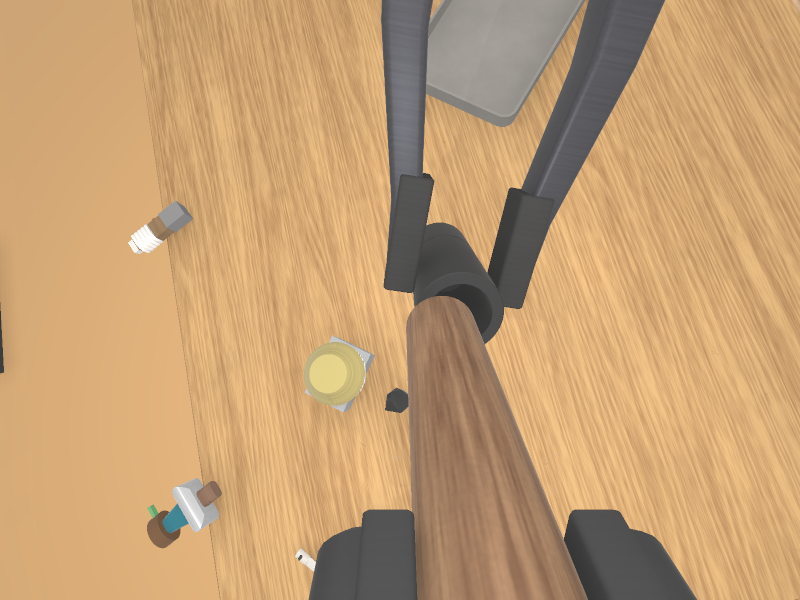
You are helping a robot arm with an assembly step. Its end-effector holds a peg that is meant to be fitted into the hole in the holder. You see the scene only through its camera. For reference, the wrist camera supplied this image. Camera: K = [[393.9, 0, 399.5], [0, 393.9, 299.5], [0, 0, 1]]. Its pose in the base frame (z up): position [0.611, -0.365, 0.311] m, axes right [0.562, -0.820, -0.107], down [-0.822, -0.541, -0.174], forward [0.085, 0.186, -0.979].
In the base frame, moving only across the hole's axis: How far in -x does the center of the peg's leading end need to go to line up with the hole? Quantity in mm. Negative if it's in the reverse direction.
-4.0

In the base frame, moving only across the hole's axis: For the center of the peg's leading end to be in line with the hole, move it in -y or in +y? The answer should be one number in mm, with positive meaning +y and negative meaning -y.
-5.0

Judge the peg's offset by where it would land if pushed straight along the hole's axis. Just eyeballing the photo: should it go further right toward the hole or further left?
It should go further right.

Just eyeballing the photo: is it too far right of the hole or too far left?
It's too far left.

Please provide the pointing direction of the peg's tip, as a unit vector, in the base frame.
[0.40, 0.38, -0.84]

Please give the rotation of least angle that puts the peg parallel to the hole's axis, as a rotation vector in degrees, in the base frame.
[0, 0, 0]

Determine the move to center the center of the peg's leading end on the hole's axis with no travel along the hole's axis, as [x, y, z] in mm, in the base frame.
[4.0, -5.0, -0.4]
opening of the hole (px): (459, 314)
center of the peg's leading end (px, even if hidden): (439, 324)
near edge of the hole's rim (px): (452, 285)
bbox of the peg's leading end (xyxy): [413, 299, 466, 347]
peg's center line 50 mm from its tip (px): (467, 457)
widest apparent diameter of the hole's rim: 66 px
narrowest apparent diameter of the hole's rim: 59 px
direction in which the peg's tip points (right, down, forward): [0.00, -0.39, 0.92]
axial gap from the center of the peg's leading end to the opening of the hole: 5.4 mm
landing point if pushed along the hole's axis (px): (438, 316)
